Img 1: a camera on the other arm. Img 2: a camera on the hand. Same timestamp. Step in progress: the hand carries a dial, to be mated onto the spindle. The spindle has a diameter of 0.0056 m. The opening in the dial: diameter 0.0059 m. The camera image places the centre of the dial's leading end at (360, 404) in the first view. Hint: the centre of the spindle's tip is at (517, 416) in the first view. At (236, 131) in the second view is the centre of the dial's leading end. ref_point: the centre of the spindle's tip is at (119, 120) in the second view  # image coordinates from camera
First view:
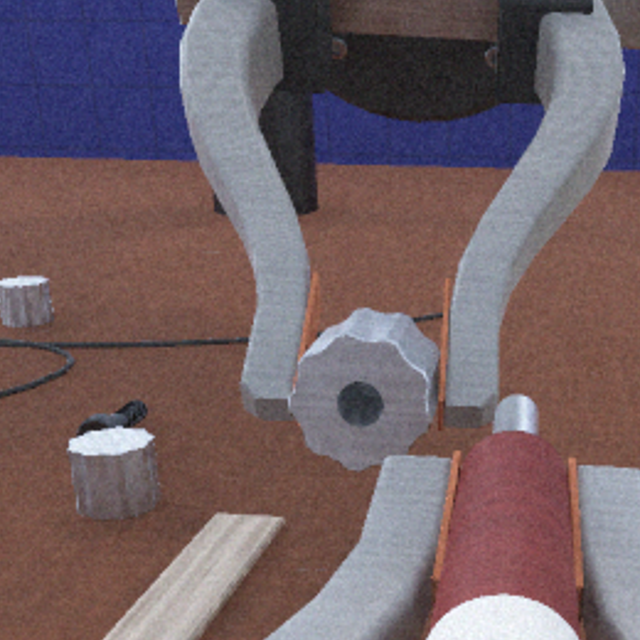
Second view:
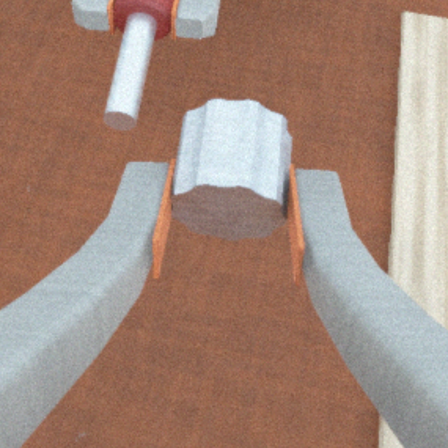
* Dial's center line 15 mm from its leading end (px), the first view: (377, 374)
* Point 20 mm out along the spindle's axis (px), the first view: (519, 375)
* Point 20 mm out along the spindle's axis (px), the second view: (95, 226)
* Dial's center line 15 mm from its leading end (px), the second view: (227, 209)
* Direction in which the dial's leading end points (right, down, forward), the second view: [0.11, -0.84, 0.52]
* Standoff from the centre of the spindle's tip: 0.1 mm
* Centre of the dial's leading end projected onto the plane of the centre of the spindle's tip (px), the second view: (236, 130)
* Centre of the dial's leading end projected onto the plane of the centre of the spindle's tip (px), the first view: (360, 404)
